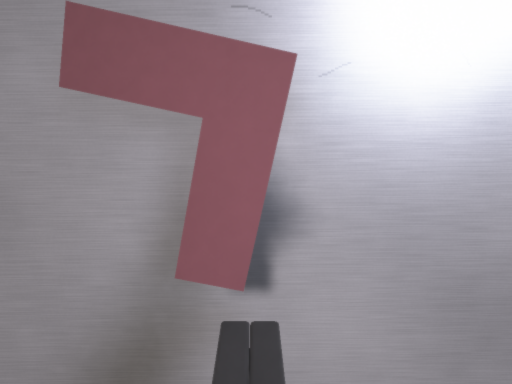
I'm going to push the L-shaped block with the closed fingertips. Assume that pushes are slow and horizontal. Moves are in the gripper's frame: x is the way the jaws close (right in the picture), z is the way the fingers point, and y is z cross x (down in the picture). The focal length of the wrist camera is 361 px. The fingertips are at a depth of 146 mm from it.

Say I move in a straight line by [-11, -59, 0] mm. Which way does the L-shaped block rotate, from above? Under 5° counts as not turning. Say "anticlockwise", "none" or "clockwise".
none

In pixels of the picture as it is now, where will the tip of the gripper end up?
[220, 196]

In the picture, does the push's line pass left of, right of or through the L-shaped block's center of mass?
Through it

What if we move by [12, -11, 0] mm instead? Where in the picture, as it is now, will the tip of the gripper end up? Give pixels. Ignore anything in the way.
[279, 312]
